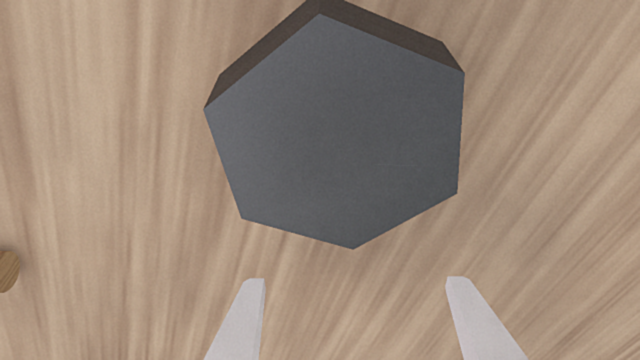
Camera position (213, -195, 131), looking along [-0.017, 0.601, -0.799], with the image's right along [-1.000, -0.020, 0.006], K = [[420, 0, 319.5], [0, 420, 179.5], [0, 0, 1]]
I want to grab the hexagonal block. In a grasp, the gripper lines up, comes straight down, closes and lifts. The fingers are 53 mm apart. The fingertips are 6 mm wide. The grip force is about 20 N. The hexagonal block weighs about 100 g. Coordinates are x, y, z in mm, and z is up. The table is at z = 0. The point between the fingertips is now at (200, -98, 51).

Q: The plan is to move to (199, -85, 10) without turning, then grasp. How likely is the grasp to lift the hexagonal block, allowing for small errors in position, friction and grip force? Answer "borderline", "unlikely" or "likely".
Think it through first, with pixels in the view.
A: Open fingertips: (278, 220) and (414, 218)
Their height above the table: 10 mm
Way in: clear.
The fingers overlap it by 15 mm from their tips.
They only catch its edge, so the first finger pushes it aside.
Answer: unlikely
